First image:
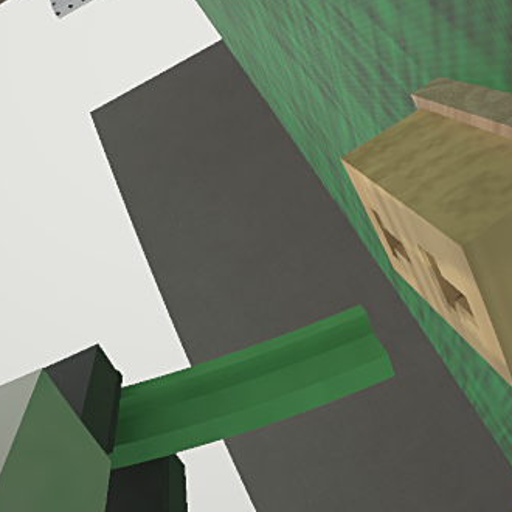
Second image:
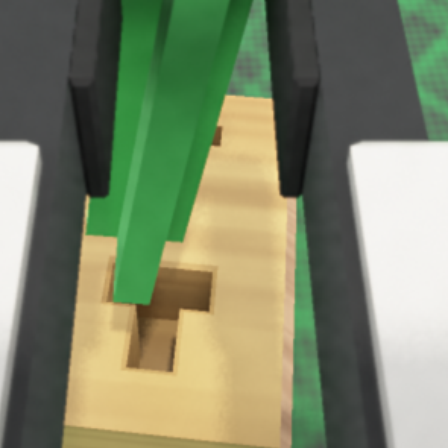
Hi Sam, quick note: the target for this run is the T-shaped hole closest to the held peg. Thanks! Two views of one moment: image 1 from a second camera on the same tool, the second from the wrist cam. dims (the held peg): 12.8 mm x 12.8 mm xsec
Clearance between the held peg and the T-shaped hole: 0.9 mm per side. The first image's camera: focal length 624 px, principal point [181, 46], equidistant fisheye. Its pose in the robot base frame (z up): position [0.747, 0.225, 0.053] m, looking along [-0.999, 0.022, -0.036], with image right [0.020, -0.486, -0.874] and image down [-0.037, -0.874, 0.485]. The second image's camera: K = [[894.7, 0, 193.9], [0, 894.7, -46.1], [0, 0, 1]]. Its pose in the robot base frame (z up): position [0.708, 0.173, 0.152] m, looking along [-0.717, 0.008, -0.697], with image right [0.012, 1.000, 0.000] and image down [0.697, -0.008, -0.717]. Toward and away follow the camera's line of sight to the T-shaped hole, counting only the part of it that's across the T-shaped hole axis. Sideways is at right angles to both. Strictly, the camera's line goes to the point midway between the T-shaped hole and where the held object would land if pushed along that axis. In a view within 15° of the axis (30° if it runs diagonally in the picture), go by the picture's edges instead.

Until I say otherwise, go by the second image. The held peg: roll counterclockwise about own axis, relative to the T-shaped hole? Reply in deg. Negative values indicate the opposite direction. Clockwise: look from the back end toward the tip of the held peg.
6

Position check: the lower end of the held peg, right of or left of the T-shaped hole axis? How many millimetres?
Left, 2 mm

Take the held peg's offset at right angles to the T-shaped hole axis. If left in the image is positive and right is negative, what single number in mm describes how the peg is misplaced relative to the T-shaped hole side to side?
+2 mm

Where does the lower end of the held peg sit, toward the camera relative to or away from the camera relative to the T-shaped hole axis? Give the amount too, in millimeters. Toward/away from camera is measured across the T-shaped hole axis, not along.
Away, 1 mm

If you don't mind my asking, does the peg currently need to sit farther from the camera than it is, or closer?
closer

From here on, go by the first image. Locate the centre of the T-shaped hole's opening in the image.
[450, 293]

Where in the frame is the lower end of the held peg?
[379, 348]

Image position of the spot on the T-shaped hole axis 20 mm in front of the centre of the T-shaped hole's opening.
[350, 356]

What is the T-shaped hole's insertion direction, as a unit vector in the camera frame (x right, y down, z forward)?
[0.87, -0.49, 0.04]

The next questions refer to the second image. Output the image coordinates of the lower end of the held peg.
[133, 255]

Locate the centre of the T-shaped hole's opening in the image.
[156, 314]

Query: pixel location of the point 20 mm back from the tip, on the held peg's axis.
[152, 167]

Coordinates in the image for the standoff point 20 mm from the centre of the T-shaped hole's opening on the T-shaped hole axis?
[151, 243]

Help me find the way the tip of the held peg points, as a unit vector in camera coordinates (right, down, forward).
[-0.15, 0.72, 0.67]

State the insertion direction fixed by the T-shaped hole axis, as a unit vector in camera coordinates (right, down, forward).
[0.00, 0.72, 0.70]

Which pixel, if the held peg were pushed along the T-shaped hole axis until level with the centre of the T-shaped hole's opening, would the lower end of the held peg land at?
[138, 306]

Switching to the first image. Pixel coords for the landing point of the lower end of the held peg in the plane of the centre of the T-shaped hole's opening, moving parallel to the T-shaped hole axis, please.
[452, 302]
